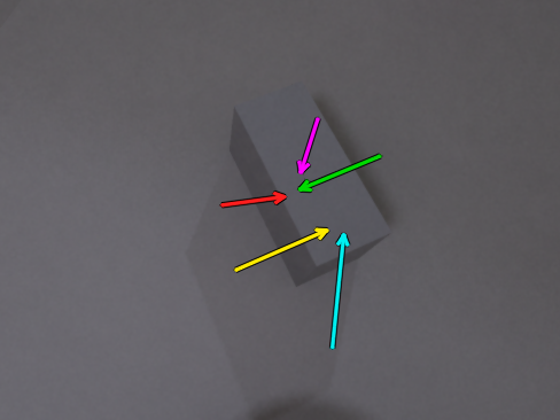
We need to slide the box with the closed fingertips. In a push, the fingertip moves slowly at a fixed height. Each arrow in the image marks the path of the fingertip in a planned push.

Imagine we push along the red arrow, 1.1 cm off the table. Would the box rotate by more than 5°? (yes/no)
no

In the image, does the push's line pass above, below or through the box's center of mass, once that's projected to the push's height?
Through it

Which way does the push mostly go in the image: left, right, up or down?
right

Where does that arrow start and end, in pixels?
From (222, 205) to (284, 196)
